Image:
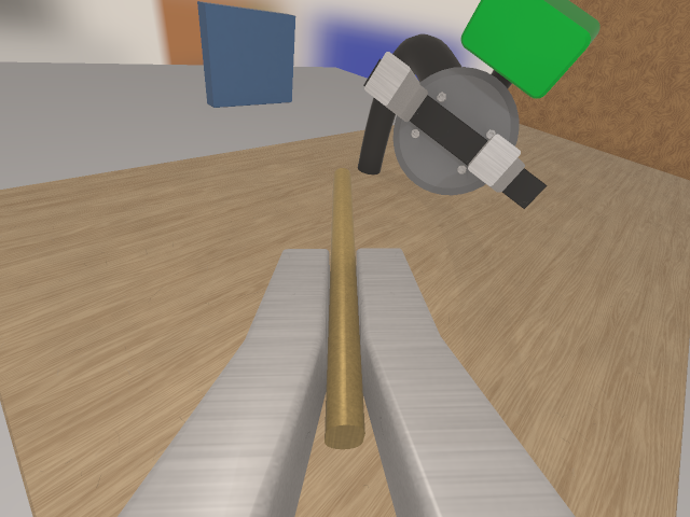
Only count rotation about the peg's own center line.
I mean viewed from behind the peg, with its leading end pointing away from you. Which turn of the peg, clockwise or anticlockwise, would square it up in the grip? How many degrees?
Anticlockwise, 5°
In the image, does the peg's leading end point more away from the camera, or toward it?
Away
